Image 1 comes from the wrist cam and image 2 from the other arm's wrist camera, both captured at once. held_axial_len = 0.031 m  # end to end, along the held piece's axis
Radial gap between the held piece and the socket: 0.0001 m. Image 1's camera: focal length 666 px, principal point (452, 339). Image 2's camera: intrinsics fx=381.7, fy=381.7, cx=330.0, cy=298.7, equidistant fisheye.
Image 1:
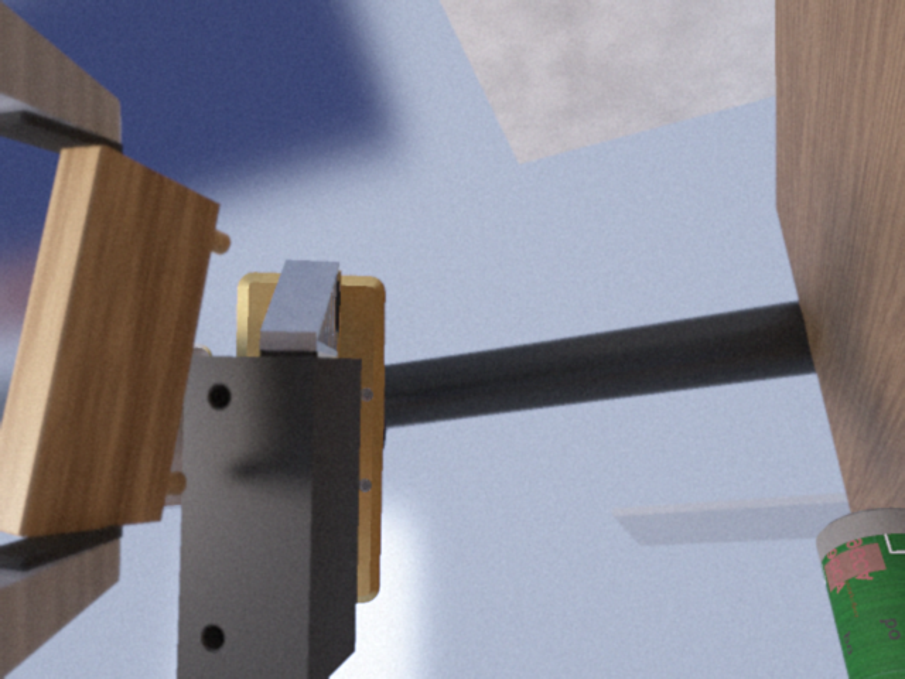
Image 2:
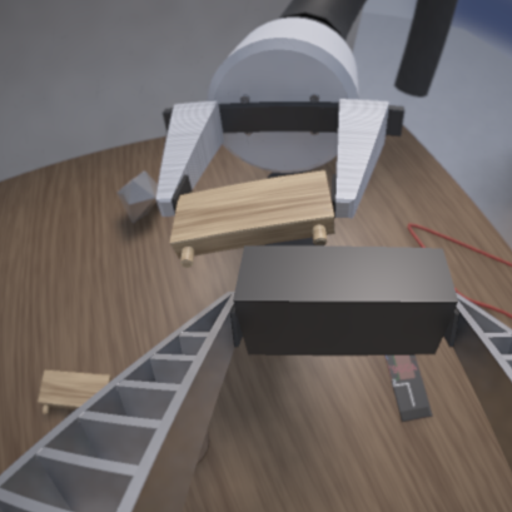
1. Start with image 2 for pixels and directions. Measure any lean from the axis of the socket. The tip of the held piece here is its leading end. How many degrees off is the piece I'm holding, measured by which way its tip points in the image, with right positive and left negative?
8°
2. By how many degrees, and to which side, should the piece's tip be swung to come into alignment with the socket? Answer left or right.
8 degrees, left
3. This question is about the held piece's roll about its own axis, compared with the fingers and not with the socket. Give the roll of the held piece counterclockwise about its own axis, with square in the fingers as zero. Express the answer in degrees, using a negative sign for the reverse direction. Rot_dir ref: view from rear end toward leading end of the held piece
-5
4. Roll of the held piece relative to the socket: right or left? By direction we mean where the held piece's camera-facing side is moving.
Left
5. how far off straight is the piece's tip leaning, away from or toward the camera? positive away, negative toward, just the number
+6°
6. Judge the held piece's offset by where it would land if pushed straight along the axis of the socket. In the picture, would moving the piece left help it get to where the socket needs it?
No
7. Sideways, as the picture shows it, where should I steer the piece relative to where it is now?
Further right
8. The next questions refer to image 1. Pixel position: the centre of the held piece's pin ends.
(202, 361)
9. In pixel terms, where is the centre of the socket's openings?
(216, 516)
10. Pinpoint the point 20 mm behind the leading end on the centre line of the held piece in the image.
(108, 344)
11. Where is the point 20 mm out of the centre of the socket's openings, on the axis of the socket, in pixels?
(135, 544)
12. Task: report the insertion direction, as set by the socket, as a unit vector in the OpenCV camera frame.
[0.27, 0.04, 0.96]
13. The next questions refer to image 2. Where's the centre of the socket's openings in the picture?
(342, 264)
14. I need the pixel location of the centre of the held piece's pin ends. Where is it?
(251, 253)
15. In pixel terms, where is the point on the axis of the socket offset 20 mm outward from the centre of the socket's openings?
(340, 223)
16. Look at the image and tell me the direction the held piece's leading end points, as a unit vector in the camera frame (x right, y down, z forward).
[0.13, 0.83, -0.55]
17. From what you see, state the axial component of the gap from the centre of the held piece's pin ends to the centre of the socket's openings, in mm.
3
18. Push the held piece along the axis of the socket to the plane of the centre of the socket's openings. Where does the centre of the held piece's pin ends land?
(250, 260)
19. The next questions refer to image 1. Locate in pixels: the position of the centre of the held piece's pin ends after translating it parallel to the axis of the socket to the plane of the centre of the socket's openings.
(212, 361)
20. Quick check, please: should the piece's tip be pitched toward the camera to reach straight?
No
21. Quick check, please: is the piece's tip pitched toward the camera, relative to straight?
Yes
